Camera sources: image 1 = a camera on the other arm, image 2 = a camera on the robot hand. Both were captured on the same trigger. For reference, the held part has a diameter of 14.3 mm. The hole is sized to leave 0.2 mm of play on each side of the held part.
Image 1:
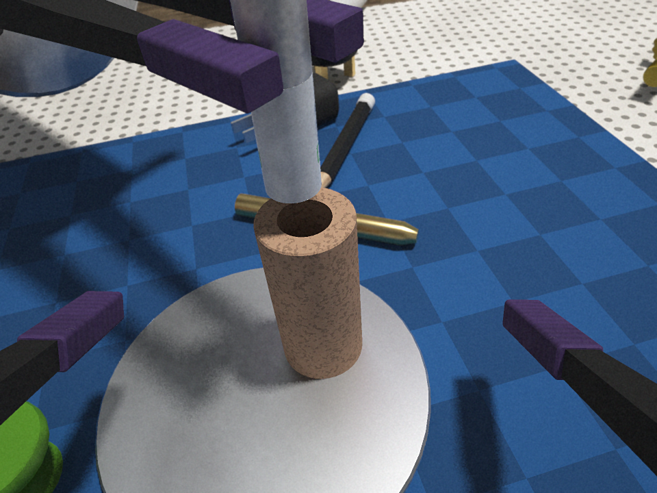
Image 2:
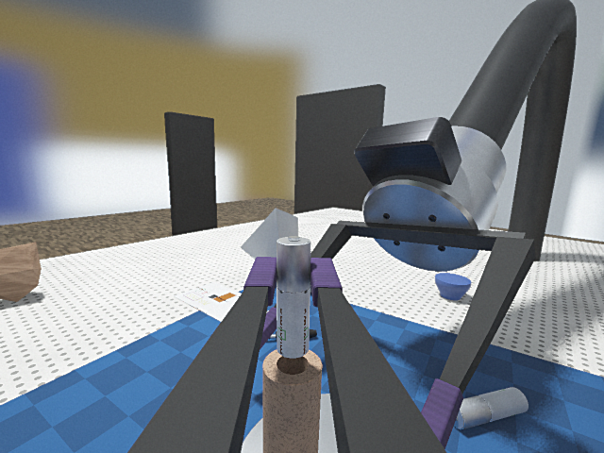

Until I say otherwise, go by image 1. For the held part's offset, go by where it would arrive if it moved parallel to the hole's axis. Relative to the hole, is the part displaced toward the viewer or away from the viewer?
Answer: Away from the viewer

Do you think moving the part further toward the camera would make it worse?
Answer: No

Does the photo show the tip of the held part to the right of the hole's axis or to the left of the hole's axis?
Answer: left
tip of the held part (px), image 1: (293, 186)
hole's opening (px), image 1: (304, 217)
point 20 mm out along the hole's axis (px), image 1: (295, 154)
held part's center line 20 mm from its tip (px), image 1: (284, 115)
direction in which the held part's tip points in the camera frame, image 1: [0.06, 0.71, 0.70]
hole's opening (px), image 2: (292, 363)
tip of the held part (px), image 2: (292, 348)
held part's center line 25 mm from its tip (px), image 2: (293, 296)
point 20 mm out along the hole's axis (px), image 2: (293, 324)
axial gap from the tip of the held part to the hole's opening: 9.2 mm
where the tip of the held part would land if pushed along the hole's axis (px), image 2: (292, 367)
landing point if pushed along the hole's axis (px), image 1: (297, 213)
